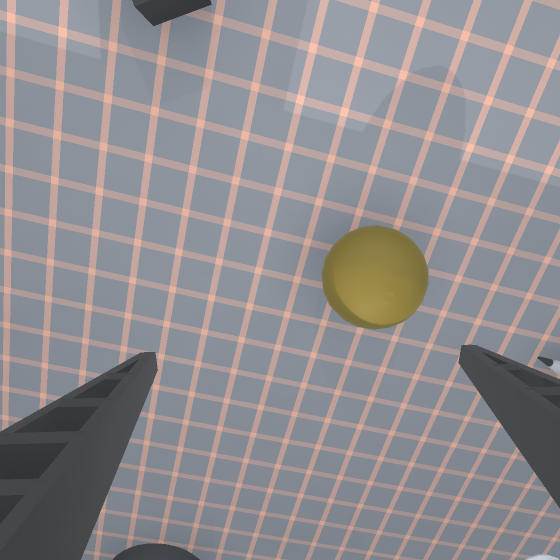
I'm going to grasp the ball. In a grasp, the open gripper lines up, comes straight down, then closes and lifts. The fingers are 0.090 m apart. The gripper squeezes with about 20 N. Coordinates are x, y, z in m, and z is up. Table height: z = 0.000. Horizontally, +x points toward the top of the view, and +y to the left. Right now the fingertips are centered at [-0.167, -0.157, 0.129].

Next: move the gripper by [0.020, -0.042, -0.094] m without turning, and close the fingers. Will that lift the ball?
No.

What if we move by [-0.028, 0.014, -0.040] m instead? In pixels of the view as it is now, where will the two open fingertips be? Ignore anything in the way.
[158, 368] and [372, 363]

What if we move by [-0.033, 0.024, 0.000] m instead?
[92, 450] and [371, 443]

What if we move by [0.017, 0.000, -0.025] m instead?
[171, 278] and [434, 273]

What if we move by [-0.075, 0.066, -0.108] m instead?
[113, 374] and [256, 371]

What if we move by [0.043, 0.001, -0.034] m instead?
[168, 197] and [430, 193]

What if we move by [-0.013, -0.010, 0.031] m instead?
[165, 482] and [555, 471]

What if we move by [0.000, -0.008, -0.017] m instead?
[194, 333] and [458, 328]
